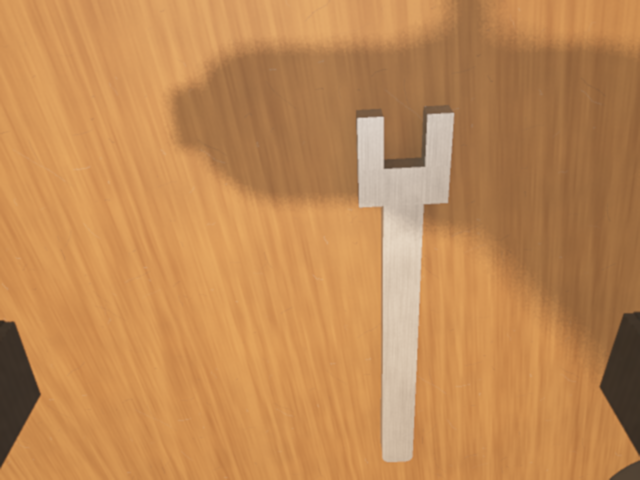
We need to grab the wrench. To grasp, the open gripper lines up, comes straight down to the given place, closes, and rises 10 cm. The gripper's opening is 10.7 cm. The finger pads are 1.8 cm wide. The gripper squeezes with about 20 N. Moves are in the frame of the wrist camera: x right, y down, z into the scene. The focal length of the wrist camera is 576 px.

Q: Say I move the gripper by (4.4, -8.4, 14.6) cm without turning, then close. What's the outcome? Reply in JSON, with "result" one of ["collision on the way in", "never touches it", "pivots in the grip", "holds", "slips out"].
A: {"result": "pivots in the grip"}
